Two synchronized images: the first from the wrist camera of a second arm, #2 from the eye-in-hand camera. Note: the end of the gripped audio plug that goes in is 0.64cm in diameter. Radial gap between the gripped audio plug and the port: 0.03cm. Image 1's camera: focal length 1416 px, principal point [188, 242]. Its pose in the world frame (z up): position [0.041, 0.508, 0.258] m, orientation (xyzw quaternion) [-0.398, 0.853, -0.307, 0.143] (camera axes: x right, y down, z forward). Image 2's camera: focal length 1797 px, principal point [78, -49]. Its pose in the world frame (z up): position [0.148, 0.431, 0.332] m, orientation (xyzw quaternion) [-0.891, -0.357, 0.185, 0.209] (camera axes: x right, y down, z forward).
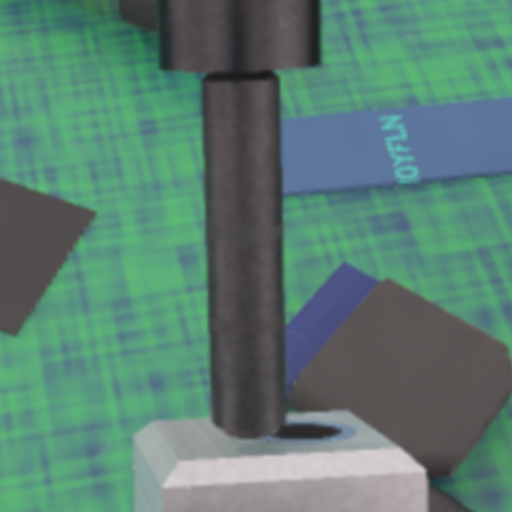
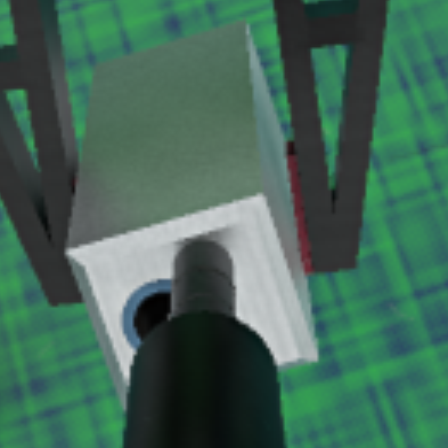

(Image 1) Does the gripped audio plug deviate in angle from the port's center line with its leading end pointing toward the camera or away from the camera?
Away
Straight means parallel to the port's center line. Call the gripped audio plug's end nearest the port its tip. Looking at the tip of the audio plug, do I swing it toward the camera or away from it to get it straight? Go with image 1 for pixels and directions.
Toward
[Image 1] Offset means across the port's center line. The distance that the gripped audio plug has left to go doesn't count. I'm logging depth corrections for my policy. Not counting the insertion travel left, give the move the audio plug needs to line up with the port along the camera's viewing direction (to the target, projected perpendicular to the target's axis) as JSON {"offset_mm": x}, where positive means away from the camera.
{"offset_mm": 6.6}
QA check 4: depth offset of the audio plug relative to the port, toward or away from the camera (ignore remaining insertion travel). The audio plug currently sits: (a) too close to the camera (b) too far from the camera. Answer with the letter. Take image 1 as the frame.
a
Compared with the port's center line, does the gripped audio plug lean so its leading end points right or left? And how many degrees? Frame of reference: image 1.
0 degrees
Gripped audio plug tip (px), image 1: [249, 430]
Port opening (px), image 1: [301, 431]
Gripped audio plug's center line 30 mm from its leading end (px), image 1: [240, 66]
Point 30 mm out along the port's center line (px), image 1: [295, 87]
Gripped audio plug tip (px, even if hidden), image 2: [203, 266]
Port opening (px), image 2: [166, 321]
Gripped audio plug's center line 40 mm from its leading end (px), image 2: [204, 432]
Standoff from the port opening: 1.5 mm
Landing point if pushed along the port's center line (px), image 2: [203, 260]
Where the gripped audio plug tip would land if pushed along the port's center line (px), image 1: [249, 448]
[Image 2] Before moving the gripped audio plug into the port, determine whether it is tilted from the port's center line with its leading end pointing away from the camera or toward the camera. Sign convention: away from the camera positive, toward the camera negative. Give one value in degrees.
6
